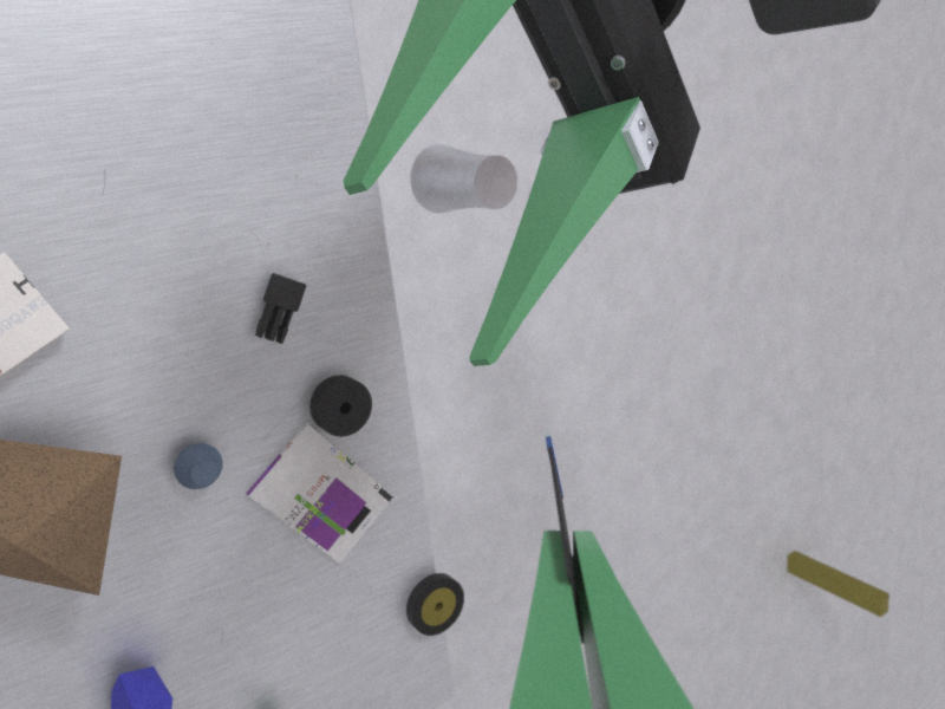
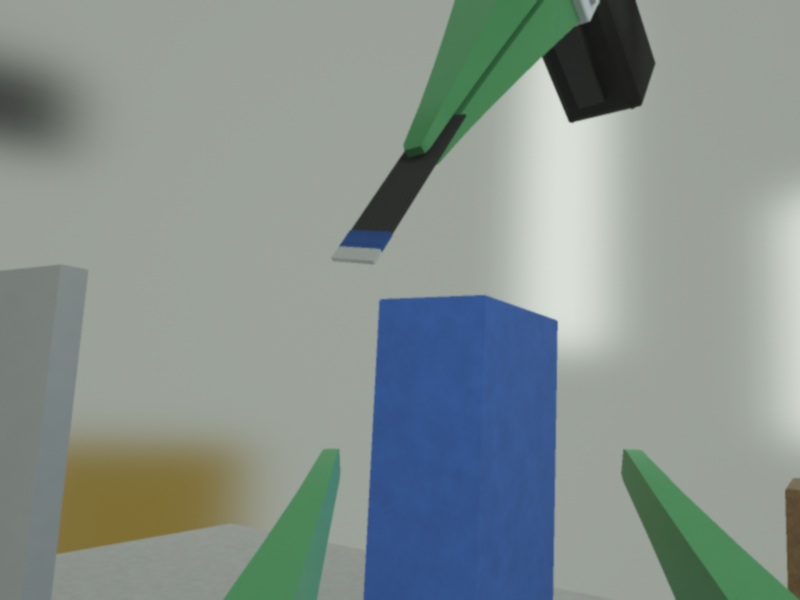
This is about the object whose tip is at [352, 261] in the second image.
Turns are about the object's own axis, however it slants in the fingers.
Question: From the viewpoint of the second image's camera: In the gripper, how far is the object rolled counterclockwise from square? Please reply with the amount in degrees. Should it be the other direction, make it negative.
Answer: -12

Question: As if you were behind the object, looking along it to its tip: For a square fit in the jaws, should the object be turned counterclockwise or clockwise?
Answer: Clockwise

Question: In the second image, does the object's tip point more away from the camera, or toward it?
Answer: Toward
